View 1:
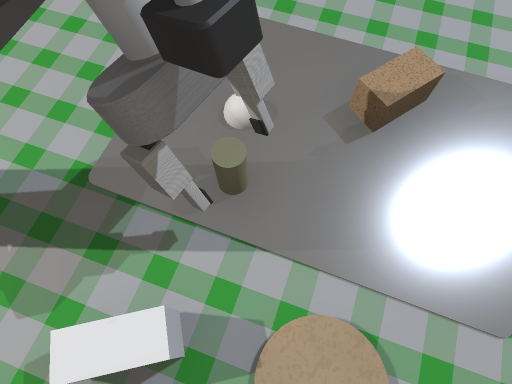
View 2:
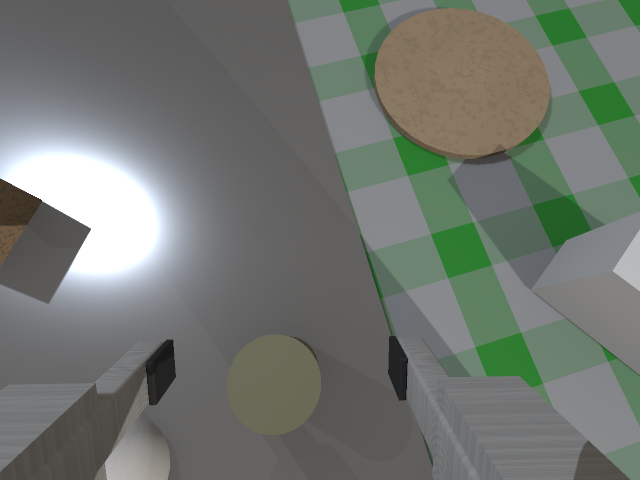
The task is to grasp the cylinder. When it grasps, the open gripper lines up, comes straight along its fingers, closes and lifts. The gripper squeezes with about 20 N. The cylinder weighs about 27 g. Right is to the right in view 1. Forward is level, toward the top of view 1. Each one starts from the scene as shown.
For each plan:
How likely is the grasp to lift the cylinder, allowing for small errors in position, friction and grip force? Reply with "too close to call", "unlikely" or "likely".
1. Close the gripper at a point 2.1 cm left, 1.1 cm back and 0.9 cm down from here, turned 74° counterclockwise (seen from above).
unlikely
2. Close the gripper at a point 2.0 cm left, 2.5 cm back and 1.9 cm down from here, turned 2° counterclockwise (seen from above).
unlikely
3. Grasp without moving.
likely
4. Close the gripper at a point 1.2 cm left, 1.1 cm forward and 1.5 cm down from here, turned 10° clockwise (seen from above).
likely
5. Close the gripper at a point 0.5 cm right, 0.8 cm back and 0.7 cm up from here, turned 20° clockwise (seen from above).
too close to call
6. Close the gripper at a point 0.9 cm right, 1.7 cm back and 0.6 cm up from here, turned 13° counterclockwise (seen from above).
unlikely
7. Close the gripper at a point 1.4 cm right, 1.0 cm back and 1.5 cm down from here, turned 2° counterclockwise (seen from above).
likely
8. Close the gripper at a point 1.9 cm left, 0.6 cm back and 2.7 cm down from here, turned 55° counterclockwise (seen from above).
unlikely
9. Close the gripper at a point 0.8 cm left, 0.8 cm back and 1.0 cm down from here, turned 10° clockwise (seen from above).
likely
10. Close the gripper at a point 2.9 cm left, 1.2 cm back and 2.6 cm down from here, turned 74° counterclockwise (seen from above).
unlikely
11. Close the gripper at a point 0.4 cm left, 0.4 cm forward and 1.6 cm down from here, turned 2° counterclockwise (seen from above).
likely
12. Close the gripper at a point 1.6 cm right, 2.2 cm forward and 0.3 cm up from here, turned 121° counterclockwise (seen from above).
unlikely
